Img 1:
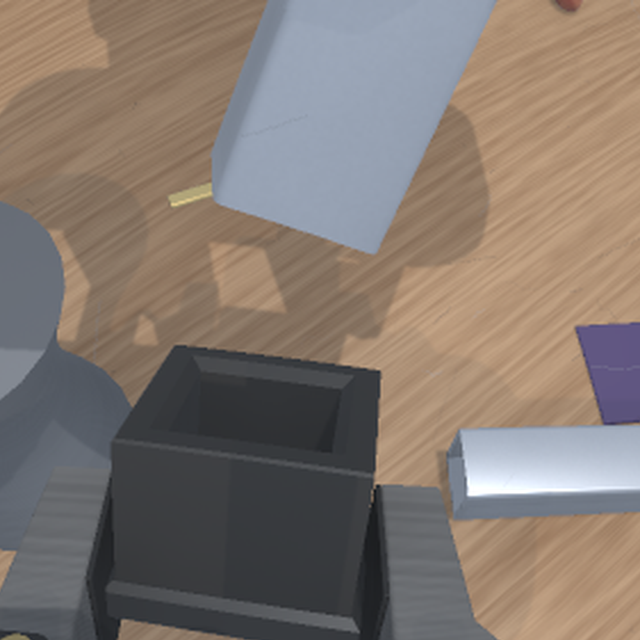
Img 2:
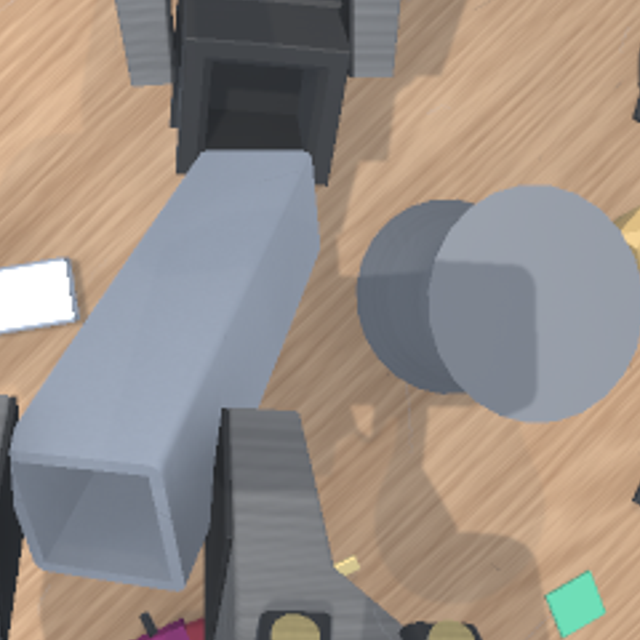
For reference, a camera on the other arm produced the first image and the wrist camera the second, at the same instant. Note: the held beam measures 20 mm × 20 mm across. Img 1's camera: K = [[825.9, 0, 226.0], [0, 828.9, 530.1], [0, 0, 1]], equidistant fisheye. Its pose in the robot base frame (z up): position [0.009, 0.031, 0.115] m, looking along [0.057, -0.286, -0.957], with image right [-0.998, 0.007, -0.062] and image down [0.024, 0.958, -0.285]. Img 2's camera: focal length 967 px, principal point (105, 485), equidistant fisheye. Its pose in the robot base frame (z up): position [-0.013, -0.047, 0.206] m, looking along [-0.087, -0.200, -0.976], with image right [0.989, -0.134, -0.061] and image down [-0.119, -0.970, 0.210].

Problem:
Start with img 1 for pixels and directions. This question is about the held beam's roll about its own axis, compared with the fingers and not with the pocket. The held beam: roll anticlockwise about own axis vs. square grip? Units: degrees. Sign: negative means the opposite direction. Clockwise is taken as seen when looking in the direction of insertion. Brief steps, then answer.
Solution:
Across its tip, its midline runs from (211, 173) to (364, 223)
Square in the fingers, that would run from (213, 168) to (365, 230)
So it's rolled about 13° anticlockwise
Answer: 13
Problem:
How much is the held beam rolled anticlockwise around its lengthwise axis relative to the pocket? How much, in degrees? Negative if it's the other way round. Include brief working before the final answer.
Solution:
Across its tip, its midline runs from (211, 173) to (364, 223)
Matched to the pocket, that would run from (213, 168) to (365, 230)
So it's rolled about 14° anticlockwise
Answer: 14
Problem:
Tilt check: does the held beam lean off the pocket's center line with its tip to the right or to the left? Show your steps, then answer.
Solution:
Tip at (289, 198)
20 mm back along its center line: (352, 50)
If it were straight, that would be at (301, 37)
The difference has a component of 50.5 px to the right
At about 8.76 px/mm, that's 50.5 / 8.76 = 5.8 mm
Its rear end leans asin(5.8 / 20) = 17° that way, so its tip points to the left
Answer: left
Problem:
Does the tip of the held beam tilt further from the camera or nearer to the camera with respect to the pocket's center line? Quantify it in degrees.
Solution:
further, 7°
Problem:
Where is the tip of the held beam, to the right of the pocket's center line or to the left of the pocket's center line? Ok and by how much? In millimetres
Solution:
right, 1.7 mm
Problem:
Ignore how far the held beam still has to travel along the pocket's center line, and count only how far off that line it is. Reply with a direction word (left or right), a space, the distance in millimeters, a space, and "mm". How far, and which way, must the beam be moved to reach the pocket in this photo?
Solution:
left 1.7 mm
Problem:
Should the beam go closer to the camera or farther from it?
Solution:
Closer
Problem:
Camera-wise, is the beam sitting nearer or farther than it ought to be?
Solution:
farther
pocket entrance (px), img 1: (260, 399)
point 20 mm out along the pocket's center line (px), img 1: (271, 252)
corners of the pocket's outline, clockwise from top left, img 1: (201, 360), (343, 378), (332, 446), (165, 424)
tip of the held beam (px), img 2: (260, 202)
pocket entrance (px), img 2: (260, 115)
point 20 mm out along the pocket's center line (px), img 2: (267, 169)
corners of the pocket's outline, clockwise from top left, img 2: (212, 65), (320, 74), (305, 163), (204, 155)
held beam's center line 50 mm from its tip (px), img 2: (173, 368)
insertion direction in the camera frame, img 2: [0.06, -0.78, 0.62]
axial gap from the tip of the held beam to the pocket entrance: 26.3 mm
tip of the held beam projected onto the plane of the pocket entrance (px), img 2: (252, 128)
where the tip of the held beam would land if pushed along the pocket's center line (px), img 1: (274, 390)
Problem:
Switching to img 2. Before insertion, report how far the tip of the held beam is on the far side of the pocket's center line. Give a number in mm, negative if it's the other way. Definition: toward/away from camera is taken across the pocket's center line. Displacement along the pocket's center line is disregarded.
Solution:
2.8
